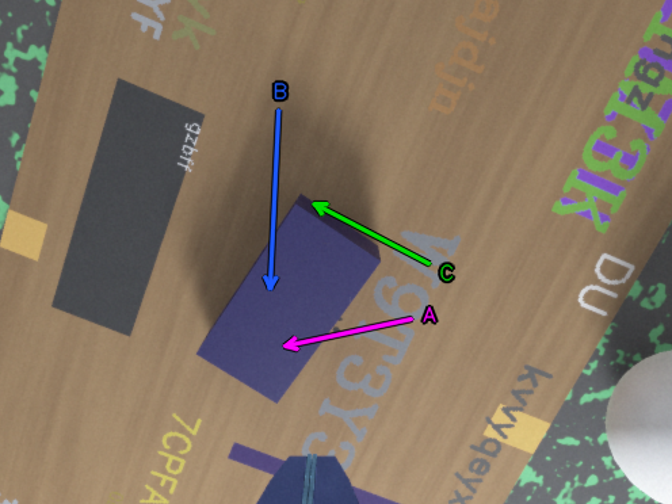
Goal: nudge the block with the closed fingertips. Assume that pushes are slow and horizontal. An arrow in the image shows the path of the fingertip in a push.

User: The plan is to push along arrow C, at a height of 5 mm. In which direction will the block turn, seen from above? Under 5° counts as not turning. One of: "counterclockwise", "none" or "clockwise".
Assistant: counterclockwise
